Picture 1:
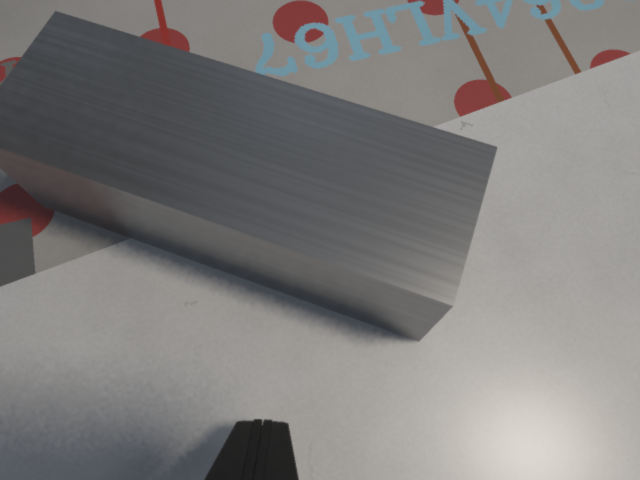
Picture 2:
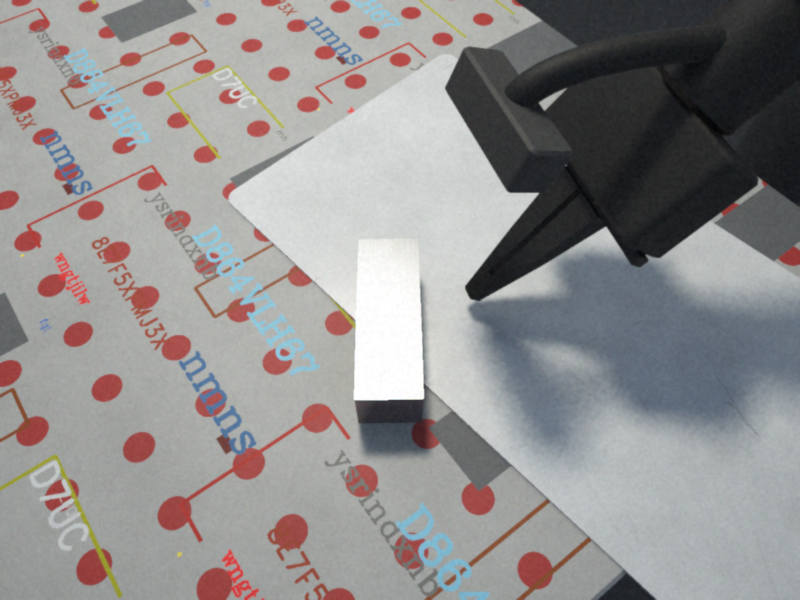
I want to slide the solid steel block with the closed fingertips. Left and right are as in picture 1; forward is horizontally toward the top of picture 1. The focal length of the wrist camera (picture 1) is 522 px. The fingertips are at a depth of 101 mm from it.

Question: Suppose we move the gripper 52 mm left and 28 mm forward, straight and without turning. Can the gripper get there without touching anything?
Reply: Yes
